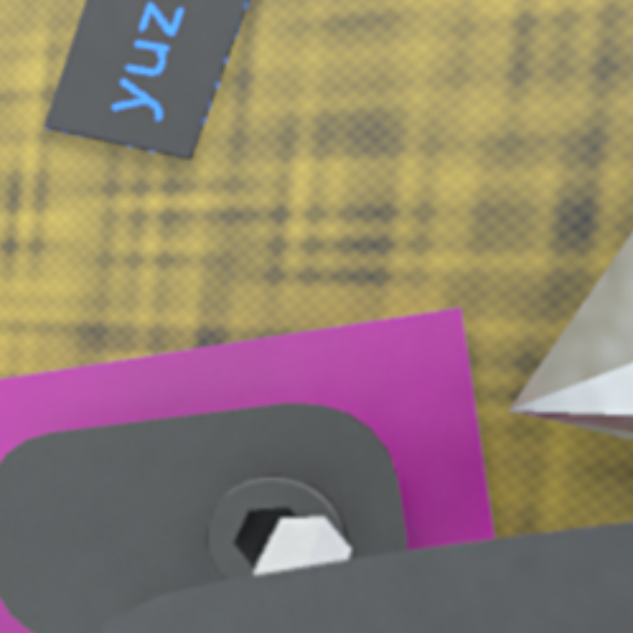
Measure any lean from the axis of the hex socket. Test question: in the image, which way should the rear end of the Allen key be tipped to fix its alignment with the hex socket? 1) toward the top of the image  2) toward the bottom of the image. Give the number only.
1

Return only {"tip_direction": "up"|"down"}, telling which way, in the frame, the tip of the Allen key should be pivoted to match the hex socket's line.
{"tip_direction": "down"}

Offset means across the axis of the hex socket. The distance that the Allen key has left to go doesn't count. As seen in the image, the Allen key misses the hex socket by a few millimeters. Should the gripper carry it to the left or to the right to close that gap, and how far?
To the left, 5 mm

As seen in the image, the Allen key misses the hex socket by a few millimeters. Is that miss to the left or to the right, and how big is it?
To the right, 5 mm

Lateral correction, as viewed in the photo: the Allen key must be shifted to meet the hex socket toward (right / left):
Left
